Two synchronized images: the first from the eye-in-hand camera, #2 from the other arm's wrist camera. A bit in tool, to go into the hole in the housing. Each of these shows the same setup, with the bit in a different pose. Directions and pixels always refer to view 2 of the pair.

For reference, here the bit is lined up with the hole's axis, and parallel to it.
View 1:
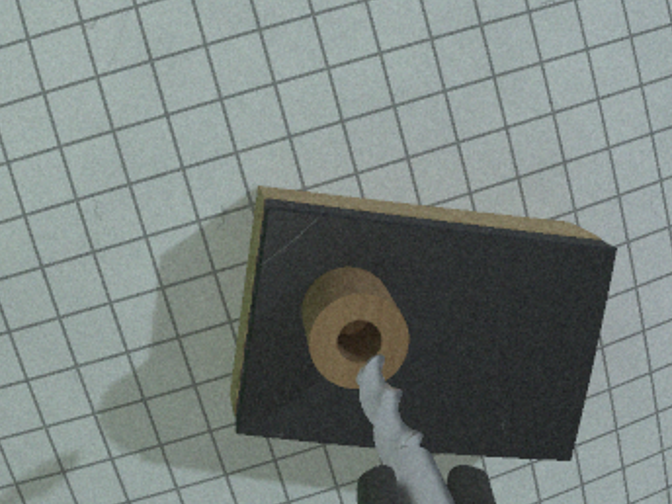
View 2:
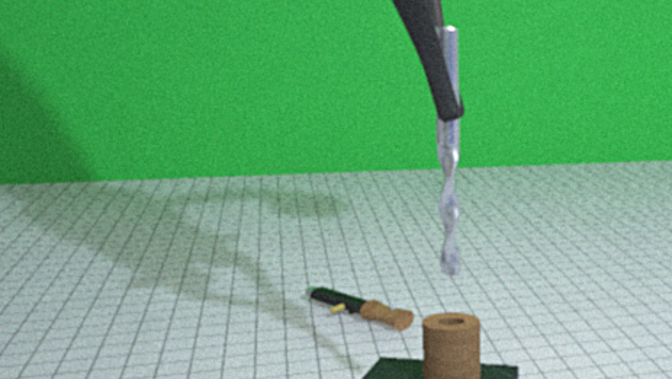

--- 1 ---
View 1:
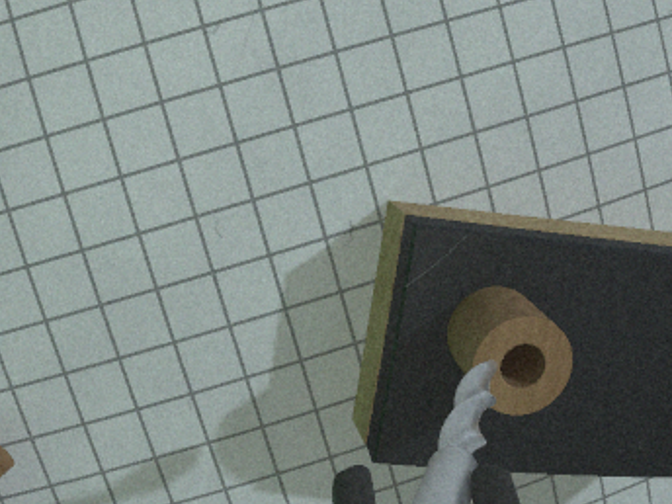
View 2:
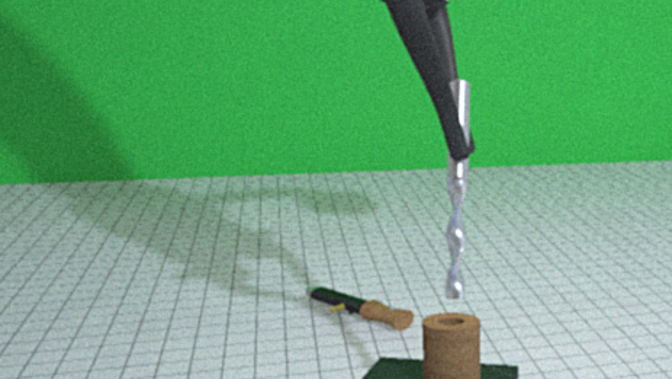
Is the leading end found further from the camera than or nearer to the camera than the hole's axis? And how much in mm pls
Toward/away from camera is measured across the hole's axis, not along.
10.2 mm further

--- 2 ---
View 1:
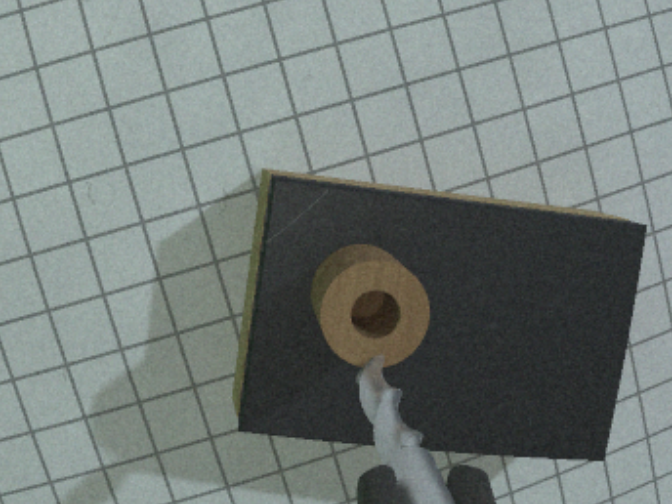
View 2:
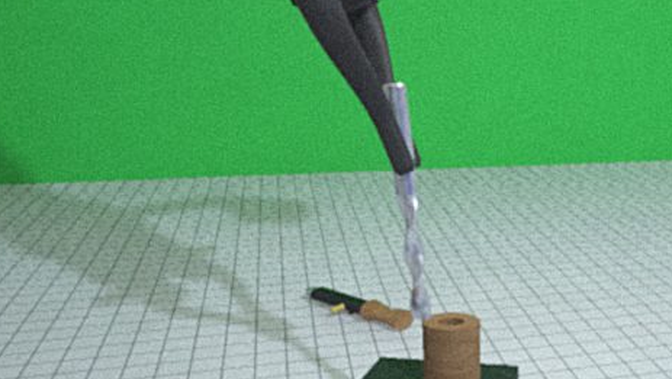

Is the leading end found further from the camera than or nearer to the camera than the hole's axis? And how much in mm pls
2.1 mm further

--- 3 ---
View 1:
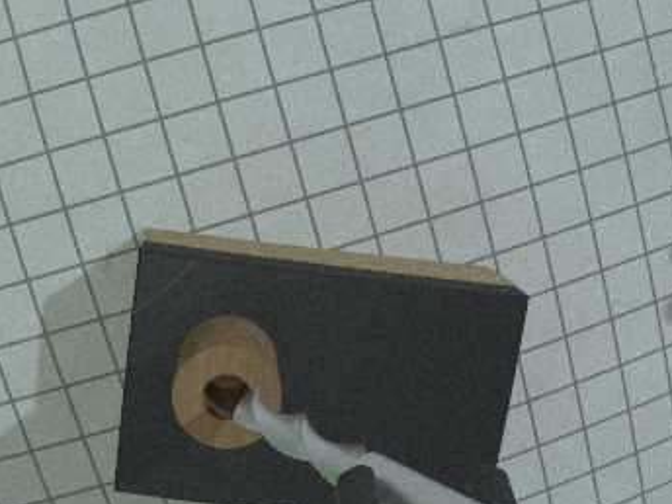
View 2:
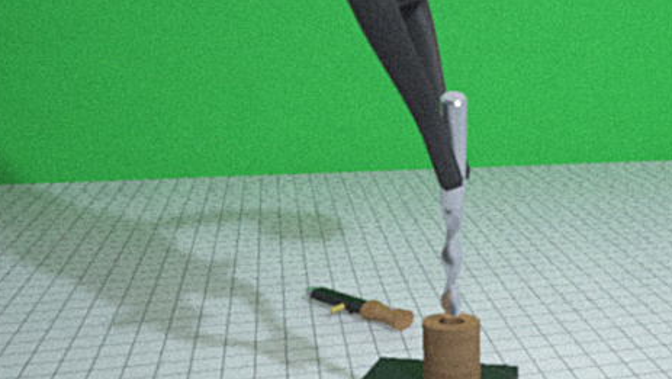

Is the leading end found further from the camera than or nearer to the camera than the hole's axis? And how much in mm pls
4.0 mm nearer

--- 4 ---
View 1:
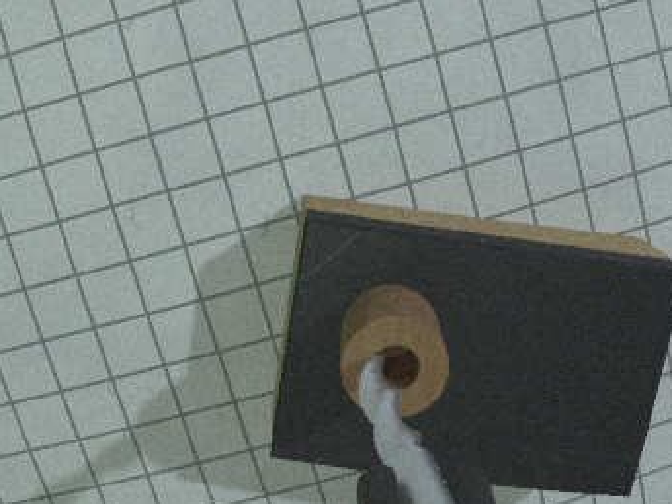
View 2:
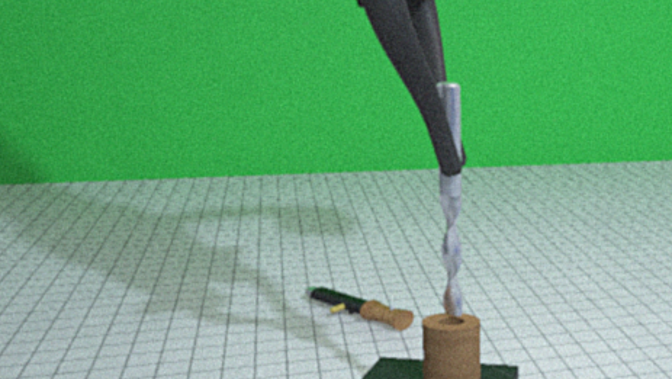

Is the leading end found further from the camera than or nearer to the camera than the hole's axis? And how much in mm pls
5.1 mm further

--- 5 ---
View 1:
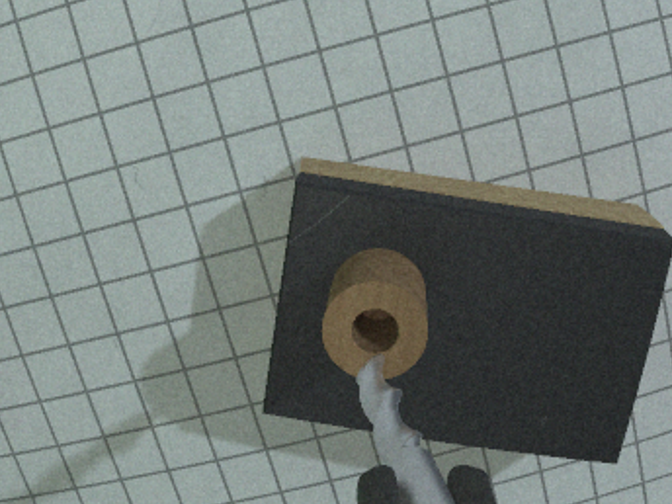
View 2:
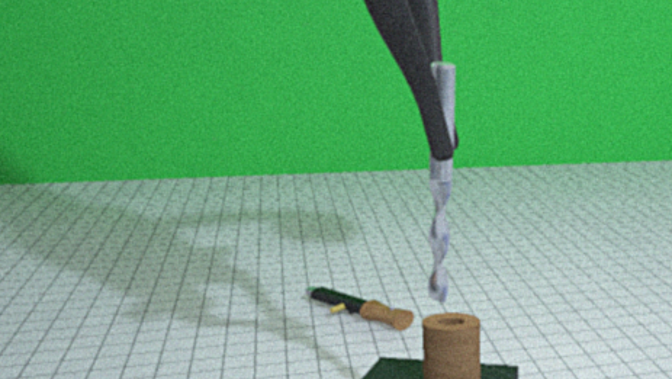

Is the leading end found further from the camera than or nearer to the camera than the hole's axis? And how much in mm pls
0.9 mm further
